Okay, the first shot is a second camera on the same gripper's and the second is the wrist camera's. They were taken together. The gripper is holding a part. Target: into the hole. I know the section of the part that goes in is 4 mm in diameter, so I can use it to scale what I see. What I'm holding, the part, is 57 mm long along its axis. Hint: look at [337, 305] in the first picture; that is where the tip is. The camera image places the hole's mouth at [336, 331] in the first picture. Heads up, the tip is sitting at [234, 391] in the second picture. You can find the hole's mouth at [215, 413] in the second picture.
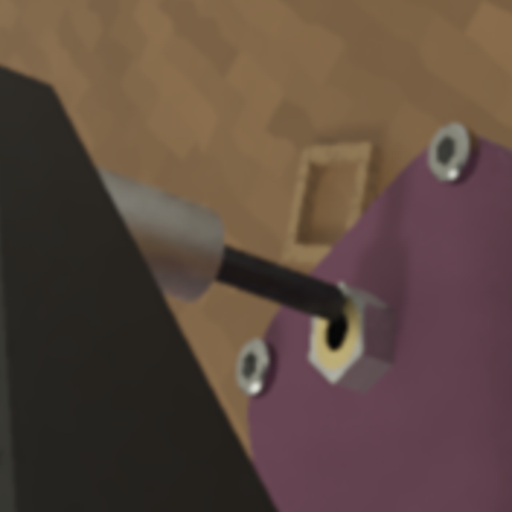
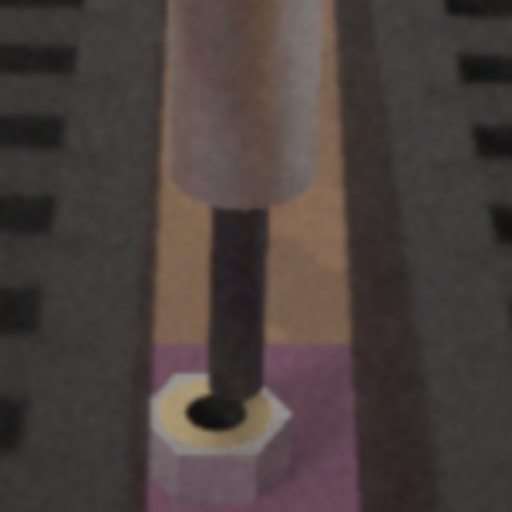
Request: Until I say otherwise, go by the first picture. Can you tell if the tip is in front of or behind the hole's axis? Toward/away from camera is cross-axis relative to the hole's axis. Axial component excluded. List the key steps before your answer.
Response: The first picture: tip at [337, 305], hole at [336, 331]
The second picture: tip at [234, 391], hole at [215, 413]
Let g be the gap along the axis, d the offset away from the first picture's camera, and s the offset downward in the first picture
s ≈ -2.6 mm
In the first picture it looks 0.5 mm out along the axis: 0.83 g + 0.56 d + 0.01 s = 0.5
In the second picture it looks 1.3 mm across the axis (right is positive): -0.71 d - 0.7 s = 1.3
Solving: g = 0.1 mm, d = 0.7 mm
Answer: behind
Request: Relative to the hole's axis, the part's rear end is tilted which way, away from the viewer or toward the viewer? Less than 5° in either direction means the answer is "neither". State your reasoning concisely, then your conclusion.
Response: If it were straight, the part would be seen about 56° from end-on
It's seen about 56° from end-on
Its rear end leans 56 - 56 = 0°
Answer: neither
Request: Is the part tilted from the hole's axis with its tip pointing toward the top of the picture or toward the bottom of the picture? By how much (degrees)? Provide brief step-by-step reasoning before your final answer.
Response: Tip at [337, 305]
20 mm back along its center line: [182, 248]
If it were straight, that would be at [182, 248]
The difference has a component of 0.0 px toward the top of the picture
At about 9.83 px/mm, that's 0.0 / 9.83 = 0.0 mm
Its rear end leans asin(0.0 / 20) = 0° that way
Answer: 0°
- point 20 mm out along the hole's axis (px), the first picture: [180, 275]
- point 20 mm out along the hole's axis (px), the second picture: [222, 164]
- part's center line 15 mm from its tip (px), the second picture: [240, 207]
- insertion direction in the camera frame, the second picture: [-0.02, 0.91, 0.42]
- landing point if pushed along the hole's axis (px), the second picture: [234, 392]
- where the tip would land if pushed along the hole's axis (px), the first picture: [339, 306]
